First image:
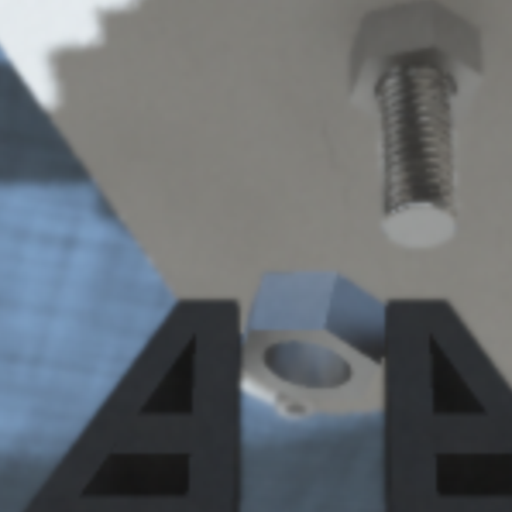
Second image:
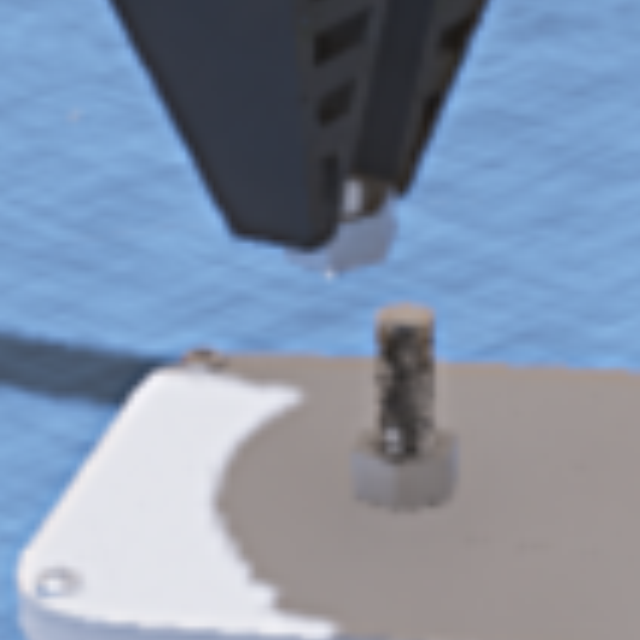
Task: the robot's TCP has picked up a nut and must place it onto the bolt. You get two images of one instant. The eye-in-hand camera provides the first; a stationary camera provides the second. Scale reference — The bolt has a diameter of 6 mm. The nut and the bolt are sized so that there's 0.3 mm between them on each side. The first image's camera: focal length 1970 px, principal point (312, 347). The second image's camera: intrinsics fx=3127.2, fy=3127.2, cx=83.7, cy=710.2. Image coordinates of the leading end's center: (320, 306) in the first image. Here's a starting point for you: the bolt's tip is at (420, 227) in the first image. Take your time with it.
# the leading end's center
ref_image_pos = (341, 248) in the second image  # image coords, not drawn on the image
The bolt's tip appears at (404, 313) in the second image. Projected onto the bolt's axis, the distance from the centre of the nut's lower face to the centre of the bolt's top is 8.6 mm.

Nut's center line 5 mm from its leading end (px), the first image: (307, 364)
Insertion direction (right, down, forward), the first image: [0.00, -0.86, 0.52]
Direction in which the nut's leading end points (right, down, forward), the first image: [0.19, -0.85, 0.50]
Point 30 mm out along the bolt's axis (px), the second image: (402, 1)
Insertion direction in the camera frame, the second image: [0.05, 0.89, 0.46]
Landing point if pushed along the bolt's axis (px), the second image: (343, 335)
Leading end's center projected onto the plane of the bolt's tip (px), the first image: (320, 209)
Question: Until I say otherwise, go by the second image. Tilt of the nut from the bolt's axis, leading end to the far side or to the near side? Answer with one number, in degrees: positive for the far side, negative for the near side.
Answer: 10
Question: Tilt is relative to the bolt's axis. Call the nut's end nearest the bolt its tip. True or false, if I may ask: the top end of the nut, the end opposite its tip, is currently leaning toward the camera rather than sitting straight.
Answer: True
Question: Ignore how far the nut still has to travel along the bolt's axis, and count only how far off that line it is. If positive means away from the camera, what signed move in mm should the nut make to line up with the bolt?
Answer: +5.5 mm
